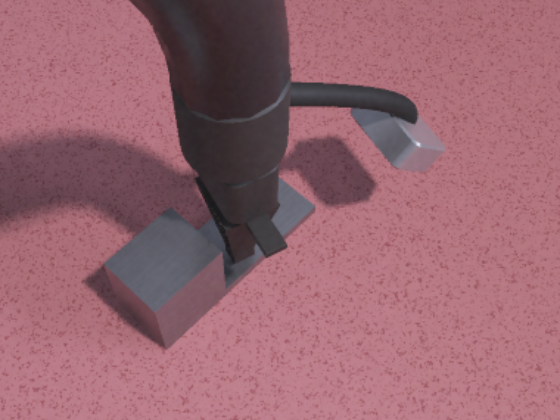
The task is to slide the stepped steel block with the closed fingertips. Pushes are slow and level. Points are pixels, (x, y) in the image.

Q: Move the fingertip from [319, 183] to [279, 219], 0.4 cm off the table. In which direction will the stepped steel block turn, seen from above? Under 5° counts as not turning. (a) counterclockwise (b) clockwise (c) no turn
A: c
